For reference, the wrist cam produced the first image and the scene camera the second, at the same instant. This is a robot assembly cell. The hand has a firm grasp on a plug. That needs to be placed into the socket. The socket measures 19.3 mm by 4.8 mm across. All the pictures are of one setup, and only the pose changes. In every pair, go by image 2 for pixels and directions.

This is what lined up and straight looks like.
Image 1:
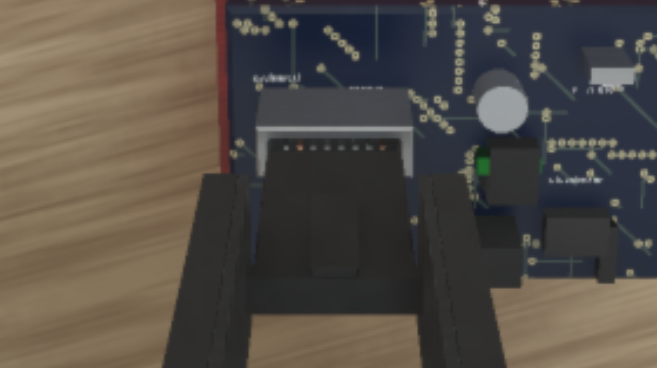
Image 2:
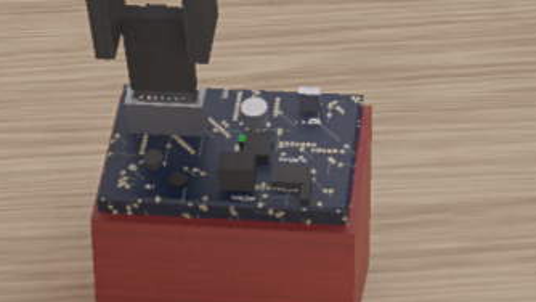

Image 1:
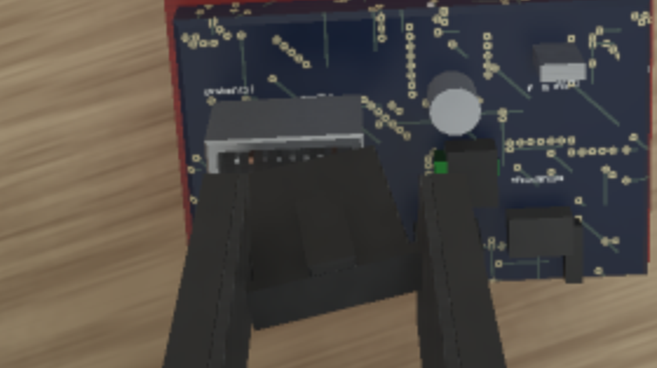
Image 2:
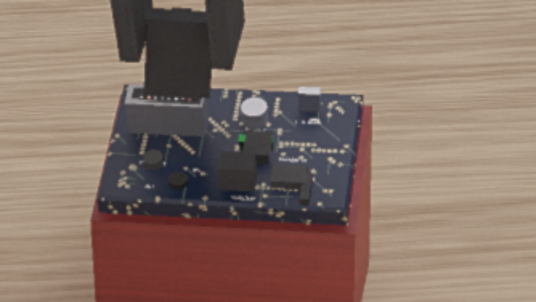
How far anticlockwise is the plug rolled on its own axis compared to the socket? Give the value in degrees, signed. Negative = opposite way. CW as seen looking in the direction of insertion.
7
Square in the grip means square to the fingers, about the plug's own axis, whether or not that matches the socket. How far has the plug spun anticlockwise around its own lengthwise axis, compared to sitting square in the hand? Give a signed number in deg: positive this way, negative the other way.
10
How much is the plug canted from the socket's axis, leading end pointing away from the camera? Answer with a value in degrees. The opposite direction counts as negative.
-1
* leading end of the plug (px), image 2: (176, 91)
